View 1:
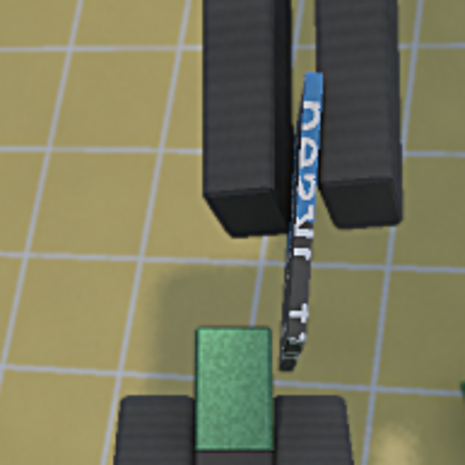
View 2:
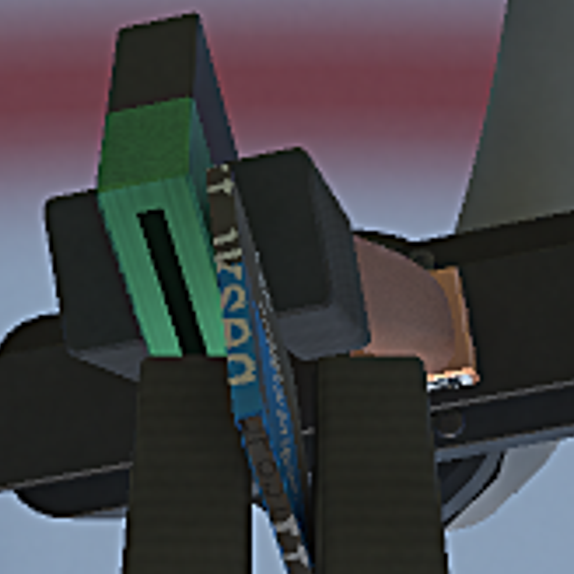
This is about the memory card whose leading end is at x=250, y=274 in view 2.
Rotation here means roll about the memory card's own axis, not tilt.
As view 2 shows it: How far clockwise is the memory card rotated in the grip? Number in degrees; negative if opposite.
-13
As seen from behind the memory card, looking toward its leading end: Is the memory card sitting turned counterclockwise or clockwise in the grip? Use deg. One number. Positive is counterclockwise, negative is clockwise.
13
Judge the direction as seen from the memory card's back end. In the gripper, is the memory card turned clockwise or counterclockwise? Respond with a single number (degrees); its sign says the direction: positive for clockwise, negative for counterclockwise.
-13
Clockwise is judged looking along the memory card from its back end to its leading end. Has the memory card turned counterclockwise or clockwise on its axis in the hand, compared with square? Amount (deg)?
counterclockwise, 13°
